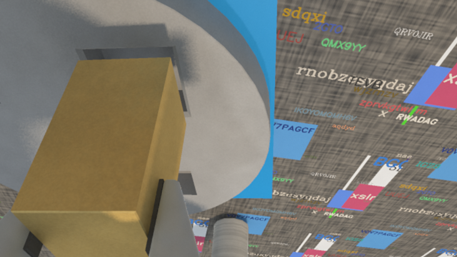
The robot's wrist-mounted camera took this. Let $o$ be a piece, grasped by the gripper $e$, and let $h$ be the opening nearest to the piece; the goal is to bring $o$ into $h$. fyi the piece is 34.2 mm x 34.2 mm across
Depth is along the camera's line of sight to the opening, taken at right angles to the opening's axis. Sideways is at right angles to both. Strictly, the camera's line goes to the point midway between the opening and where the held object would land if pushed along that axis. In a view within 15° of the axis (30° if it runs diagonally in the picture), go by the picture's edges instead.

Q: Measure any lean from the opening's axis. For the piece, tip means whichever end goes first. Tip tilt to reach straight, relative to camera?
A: 2° toward the camera.

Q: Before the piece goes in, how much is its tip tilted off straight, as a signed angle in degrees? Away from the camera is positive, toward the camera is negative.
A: +2°

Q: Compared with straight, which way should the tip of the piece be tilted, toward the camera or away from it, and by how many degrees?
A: Toward the camera, 2°

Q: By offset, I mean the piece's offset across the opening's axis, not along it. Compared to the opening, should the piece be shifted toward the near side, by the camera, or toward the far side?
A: Toward the far side, 17.6 mm.

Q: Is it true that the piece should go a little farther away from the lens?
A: Yes
